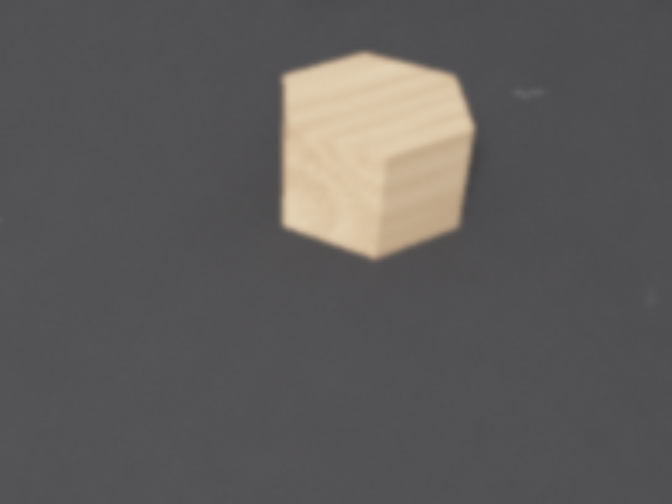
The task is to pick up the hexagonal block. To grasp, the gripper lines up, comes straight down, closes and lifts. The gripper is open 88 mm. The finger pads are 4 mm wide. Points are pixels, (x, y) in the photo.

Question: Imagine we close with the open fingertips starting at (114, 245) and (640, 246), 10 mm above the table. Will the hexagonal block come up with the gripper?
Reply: No.
